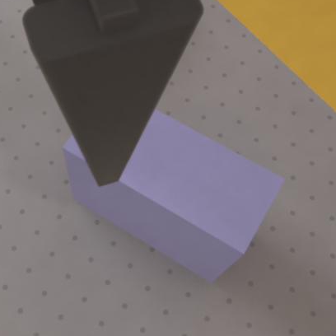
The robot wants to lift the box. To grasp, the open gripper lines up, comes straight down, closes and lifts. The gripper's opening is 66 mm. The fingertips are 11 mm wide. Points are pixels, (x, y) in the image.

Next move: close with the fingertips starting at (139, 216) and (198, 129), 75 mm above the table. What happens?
It's held firmly, and lifts cleanly.
